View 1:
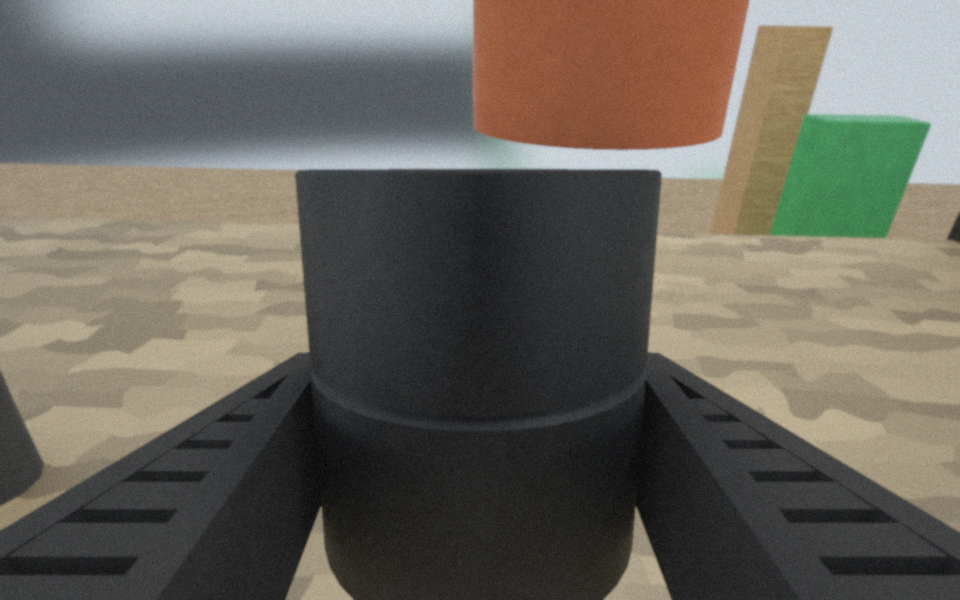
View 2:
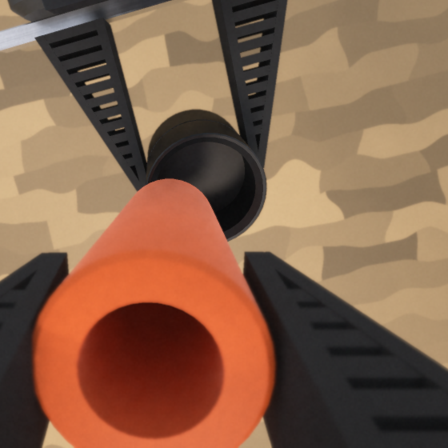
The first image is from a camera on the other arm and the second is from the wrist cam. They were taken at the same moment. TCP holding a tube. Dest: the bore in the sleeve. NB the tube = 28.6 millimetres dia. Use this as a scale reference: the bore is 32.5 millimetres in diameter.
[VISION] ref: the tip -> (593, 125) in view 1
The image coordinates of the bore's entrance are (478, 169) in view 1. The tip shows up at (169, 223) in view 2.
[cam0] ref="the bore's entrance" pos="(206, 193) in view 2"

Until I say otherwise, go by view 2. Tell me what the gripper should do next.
Swing the tube's tail end 14° away from the camera, pivoting on its tip. Shift the tube 13.4 mm right and 5.8 mm towards the camera. Then slide it straight in.
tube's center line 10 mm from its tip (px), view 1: (602, 31)
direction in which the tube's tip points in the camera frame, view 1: [0.00, 0.89, 0.46]
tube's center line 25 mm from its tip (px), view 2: (166, 242)
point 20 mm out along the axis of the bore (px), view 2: (214, 218)
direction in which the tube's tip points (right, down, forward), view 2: [0.07, -0.16, 0.99]
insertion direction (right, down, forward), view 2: [0.01, -0.38, 0.93]
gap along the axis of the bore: 5.1 mm
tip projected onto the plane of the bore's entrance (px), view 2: (168, 217)
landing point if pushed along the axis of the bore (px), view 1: (591, 170)
